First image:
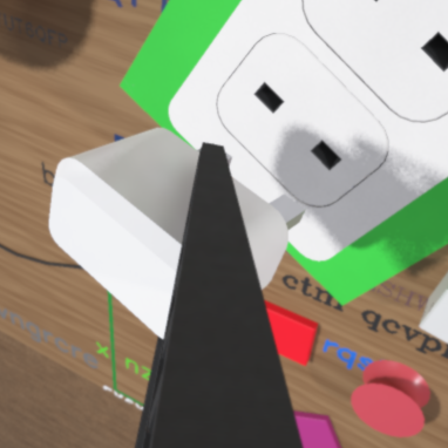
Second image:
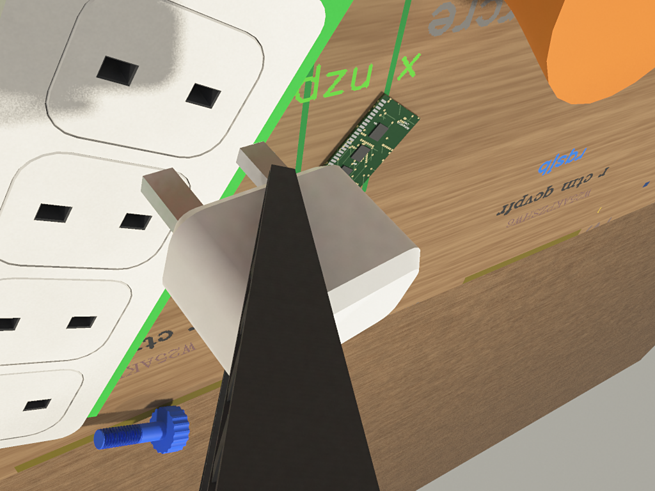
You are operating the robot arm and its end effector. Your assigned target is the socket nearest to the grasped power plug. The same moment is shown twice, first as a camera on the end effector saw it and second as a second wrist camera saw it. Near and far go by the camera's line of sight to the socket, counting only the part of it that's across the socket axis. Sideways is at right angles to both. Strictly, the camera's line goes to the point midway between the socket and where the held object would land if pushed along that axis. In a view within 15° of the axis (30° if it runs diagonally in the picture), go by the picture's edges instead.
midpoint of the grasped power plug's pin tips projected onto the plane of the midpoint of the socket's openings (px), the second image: [154, 83]
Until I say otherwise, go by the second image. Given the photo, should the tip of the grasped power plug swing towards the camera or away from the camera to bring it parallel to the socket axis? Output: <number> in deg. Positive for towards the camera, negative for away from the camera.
-10
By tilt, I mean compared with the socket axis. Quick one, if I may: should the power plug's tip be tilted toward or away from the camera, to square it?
Away
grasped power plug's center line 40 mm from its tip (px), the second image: [329, 309]
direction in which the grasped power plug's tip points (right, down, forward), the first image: [0.58, -0.36, 0.73]
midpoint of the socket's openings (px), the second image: [163, 84]
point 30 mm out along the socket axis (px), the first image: [247, 178]
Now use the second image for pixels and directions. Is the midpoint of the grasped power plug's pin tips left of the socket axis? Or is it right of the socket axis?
left
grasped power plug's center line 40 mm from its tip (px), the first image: [129, 248]
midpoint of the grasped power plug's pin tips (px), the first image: [256, 181]
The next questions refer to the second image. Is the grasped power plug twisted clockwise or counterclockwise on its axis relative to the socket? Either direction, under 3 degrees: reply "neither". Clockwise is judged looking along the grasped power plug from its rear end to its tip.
counterclockwise
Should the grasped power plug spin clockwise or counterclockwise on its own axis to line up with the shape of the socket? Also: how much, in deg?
clockwise, 21 degrees
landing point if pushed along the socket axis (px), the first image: [303, 131]
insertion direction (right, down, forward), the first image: [0.45, -0.52, 0.73]
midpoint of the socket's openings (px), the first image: [297, 126]
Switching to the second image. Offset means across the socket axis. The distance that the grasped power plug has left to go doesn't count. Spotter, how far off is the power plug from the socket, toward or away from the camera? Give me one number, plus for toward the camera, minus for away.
+1.4 mm
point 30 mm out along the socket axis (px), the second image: [215, 167]
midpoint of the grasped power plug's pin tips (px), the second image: [204, 163]
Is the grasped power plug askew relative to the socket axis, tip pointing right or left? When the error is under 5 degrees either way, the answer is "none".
left
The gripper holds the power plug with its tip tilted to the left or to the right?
The tip is tilted to the left.
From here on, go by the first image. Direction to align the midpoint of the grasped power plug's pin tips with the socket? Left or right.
left
